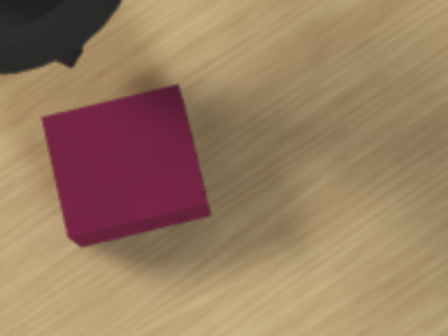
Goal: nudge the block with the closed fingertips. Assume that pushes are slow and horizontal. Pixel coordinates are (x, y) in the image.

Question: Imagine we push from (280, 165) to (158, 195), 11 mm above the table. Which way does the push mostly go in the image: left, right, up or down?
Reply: left

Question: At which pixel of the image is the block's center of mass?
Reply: (128, 168)

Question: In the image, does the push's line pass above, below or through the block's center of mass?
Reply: Below it

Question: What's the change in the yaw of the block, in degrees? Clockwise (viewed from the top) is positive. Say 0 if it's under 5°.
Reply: 24
